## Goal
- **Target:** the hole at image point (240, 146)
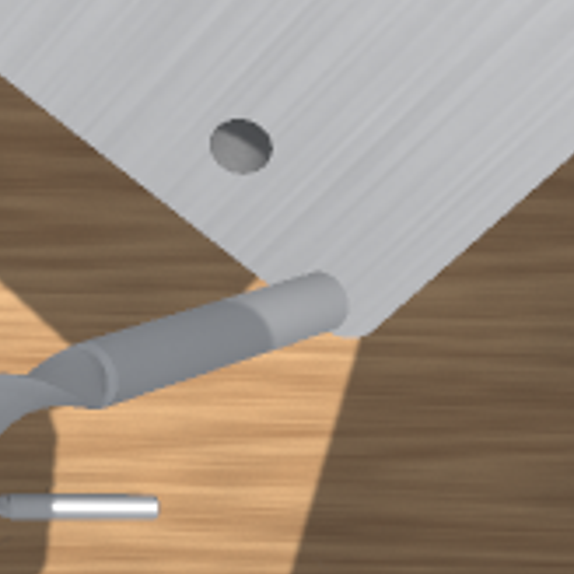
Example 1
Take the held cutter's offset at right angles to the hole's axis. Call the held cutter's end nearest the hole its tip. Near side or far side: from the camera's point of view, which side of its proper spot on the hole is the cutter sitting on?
Far side
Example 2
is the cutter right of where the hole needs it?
yes
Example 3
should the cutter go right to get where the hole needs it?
no
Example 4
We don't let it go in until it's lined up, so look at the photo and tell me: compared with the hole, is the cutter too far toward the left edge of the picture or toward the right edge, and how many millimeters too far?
Toward the right edge, 10.9 mm
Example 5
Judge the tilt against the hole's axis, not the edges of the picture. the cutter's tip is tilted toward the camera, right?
no
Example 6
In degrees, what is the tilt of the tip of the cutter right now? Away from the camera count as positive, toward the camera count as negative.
+8°
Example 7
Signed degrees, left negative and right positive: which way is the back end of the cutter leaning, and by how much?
-31°
